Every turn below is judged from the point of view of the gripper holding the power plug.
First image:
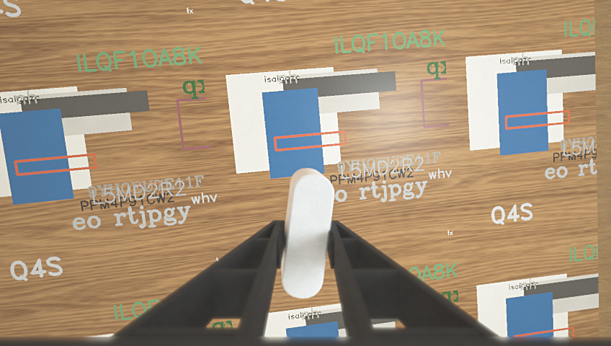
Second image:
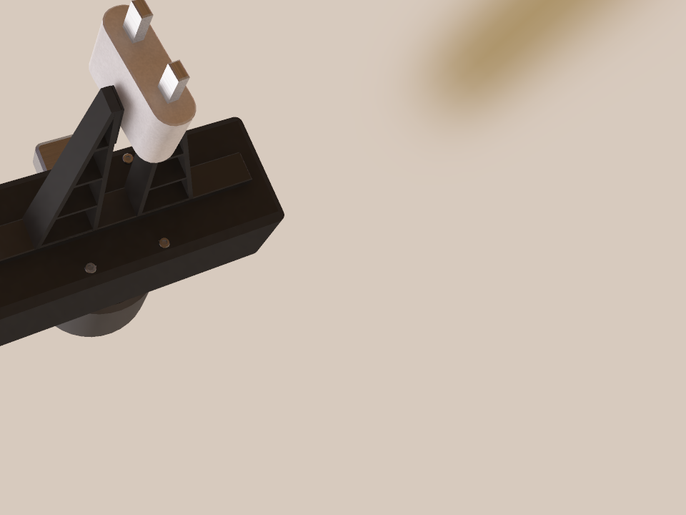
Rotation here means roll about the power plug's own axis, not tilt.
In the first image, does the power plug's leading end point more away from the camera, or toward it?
Away
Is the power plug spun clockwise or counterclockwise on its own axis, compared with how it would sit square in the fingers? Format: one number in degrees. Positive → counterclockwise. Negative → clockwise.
-7
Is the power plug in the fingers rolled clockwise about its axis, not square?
Yes
